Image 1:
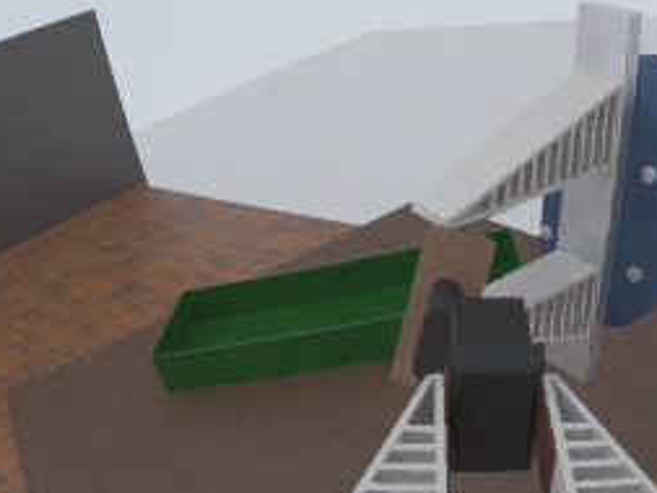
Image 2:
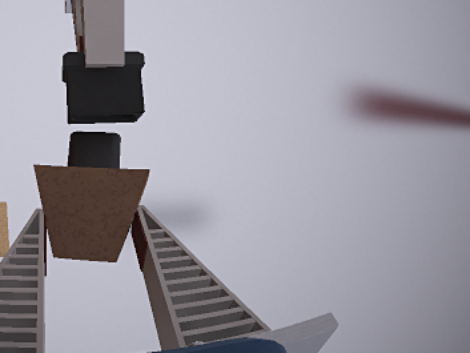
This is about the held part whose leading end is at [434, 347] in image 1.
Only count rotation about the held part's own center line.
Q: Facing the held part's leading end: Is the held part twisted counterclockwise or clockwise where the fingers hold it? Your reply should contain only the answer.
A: Clockwise
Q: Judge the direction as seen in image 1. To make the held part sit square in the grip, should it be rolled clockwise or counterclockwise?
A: Counterclockwise
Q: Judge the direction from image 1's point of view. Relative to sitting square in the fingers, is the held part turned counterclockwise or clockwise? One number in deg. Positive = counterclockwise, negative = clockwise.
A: -11
